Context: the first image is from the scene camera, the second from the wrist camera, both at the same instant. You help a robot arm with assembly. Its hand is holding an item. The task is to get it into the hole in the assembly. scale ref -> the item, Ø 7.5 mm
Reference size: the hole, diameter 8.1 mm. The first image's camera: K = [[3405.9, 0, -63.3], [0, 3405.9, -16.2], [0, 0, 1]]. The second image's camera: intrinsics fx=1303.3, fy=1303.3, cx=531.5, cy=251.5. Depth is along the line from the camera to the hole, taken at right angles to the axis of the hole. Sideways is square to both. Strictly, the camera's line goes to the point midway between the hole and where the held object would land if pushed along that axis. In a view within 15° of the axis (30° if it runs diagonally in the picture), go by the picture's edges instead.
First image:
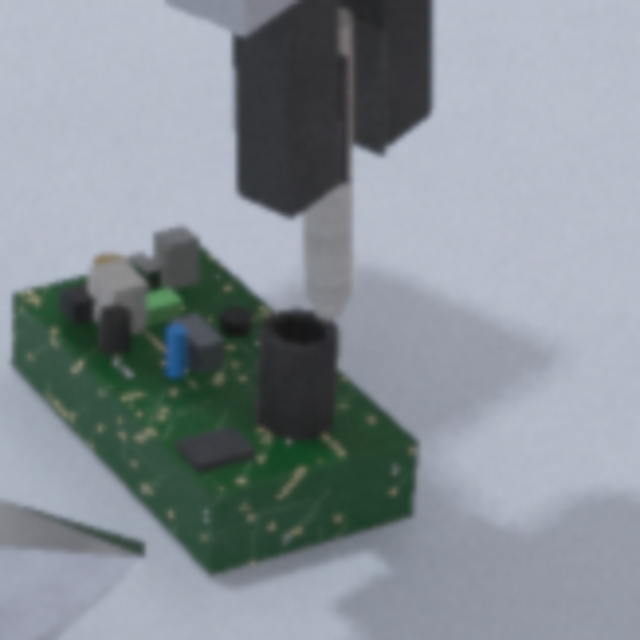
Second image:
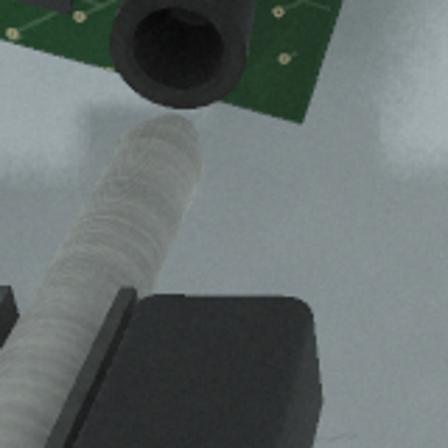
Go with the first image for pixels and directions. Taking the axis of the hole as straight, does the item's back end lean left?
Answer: yes
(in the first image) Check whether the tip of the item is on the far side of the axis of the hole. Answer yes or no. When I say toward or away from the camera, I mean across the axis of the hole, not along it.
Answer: no
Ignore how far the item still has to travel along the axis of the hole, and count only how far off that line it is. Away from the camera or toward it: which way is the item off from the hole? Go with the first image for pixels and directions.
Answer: toward
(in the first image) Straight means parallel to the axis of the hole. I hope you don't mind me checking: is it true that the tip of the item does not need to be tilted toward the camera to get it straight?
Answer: No
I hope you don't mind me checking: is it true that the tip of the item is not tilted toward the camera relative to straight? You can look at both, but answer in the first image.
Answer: Yes
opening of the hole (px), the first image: (300, 328)
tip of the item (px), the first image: (329, 311)
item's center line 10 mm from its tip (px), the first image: (328, 256)
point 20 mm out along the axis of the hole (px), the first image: (307, 212)
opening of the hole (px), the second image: (177, 51)
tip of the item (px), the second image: (174, 133)
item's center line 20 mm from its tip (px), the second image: (109, 262)
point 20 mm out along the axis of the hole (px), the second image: (146, 163)
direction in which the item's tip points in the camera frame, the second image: [0.02, -0.56, 0.83]
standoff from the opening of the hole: 5.4 mm
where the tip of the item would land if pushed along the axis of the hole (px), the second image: (181, 105)
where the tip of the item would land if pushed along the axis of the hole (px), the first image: (327, 342)
